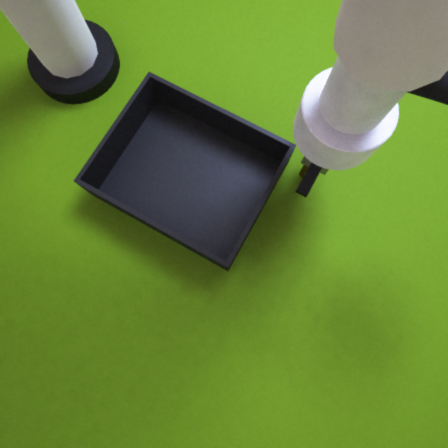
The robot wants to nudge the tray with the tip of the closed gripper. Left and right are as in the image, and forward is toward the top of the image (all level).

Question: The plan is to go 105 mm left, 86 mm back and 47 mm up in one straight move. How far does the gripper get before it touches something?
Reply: About 42 mm
